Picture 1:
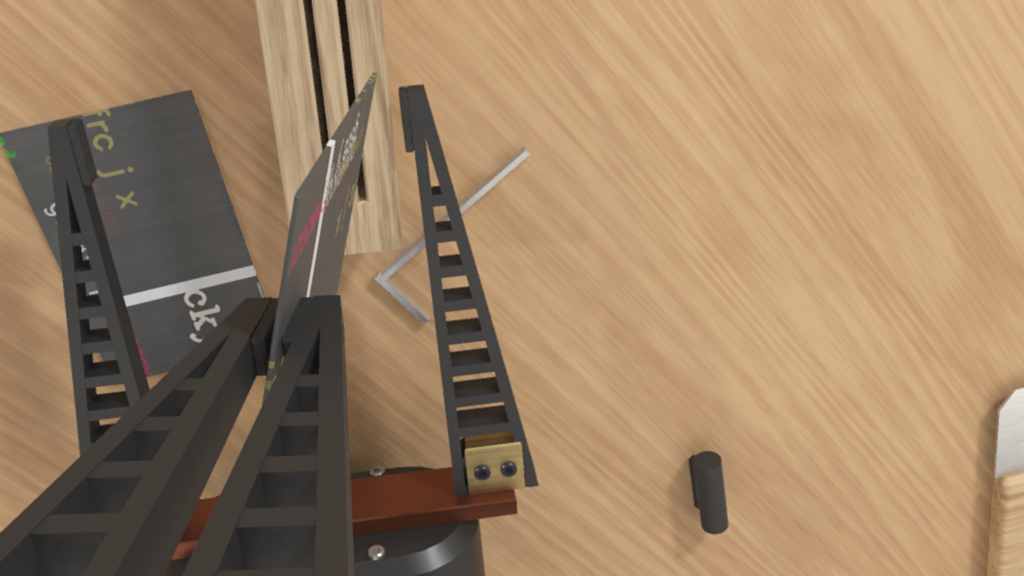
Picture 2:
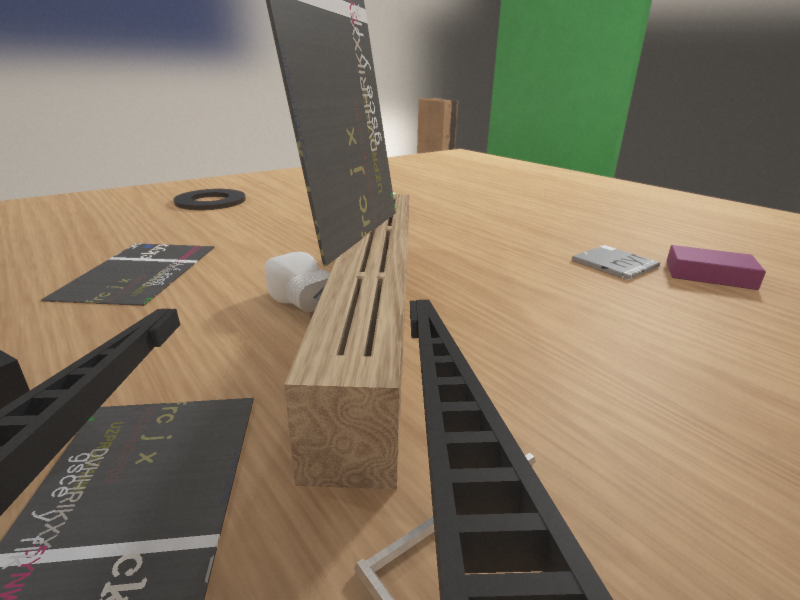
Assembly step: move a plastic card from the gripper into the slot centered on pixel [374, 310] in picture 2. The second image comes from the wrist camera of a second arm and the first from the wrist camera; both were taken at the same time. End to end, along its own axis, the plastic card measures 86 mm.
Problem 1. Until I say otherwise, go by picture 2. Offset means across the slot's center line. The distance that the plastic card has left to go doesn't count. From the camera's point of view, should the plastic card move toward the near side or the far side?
Toward the far side.
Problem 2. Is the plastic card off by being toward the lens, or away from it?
Toward the lens, 11.2 mm.
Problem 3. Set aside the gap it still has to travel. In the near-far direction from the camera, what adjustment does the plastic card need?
Move it farther from the camera.
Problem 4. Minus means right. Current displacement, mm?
2.4 mm
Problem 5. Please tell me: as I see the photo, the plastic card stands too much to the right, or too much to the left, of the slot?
Too much to the left
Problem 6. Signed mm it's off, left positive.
2.4 mm
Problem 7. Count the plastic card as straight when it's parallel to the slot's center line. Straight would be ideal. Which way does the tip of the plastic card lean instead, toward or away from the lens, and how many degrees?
Toward the lens, 5°
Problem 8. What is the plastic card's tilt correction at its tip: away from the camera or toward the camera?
The tip needs 5° away from the camera.
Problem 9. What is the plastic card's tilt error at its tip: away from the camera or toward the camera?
The tip is off by 5° toward the camera.
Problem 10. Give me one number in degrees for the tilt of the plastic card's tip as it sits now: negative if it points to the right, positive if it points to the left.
-9°
